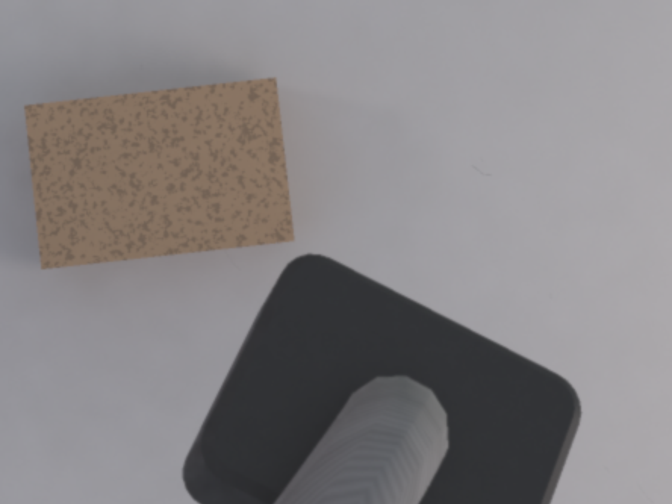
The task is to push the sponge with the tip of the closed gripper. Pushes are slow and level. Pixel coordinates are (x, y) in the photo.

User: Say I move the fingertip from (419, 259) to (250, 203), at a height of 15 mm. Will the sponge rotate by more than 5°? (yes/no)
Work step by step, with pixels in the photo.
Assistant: In the photo, it goes mostly left.
The center of mass is at (161, 174).
The push's line passes through the center of mass.
Pushing left, through the center of mass, slides it with almost no turn.
Answer: no
